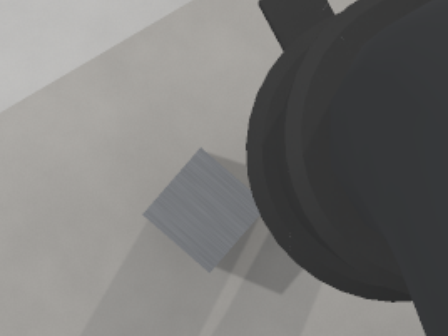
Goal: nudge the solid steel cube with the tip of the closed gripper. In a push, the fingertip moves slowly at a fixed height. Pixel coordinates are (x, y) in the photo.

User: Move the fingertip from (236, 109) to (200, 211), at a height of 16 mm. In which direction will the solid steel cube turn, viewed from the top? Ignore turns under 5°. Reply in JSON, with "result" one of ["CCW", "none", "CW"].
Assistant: {"result": "CCW"}
